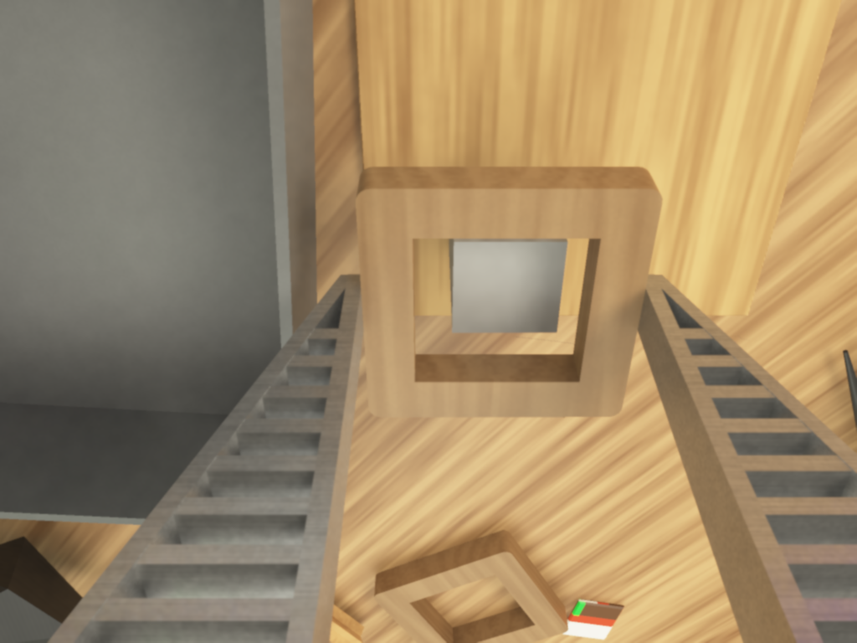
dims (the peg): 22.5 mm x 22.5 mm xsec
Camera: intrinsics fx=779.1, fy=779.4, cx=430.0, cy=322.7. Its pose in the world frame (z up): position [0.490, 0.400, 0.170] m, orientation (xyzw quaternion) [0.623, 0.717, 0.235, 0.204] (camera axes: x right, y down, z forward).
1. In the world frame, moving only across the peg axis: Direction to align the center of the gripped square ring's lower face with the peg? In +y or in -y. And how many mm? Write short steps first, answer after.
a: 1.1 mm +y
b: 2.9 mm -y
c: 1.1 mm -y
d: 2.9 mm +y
Move right ≈ 1.8 mm, along [-0.30, 0.95, 0.00]
Move away from the camera ≈ 4.1 mm, along [0.95, 0.30, 0.00]
y: 1.8 × 0.95 + 4.1 × 0.3 = 2.9 mm
Answer: d

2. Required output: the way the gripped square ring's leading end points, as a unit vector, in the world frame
[0.00, 0.00, -1.00]

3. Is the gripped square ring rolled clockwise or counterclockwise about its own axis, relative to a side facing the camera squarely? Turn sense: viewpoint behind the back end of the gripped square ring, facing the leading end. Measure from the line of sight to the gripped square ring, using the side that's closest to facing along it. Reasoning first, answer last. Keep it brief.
Across its leading end, its midline runs from (365, 288) to (630, 288)
Square to the camera, that would run from (368, 305) to (632, 271)
So it's rolled about 9° clockwise
Answer: clockwise

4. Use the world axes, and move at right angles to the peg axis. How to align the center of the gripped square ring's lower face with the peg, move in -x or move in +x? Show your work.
Move right ≈ 1.8 mm, along [-0.30, 0.95, 0.00]
Move away from the camera ≈ 4.1 mm, along [0.95, 0.30, 0.00]
x: 1.8 × -0.3 + 4.1 × 0.95 = 3.4 mm
Answer: +x

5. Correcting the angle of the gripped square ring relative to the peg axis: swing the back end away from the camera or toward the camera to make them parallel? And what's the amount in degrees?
0 degrees

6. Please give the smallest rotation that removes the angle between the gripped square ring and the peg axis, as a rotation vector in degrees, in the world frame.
[0, 0, 0]

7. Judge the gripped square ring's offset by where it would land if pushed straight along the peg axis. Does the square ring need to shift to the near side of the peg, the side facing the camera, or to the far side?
far

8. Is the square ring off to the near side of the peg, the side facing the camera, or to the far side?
near

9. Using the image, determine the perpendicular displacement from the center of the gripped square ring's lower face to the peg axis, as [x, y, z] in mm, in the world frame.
[3.3, 3.0, 0.0]
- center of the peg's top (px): (507, 289)
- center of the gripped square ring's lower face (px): (498, 288)
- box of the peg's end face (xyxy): [452, 241, 567, 332]
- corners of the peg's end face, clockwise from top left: (453, 241), (567, 241), (556, 332), (452, 332)
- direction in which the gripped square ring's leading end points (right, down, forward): [0.00, -0.59, 0.81]
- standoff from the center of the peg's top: 5.3 mm
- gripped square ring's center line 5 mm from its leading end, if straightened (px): (500, 302)
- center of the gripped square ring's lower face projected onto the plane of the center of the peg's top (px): (496, 274)
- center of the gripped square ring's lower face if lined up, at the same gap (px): (509, 303)
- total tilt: 0 degrees
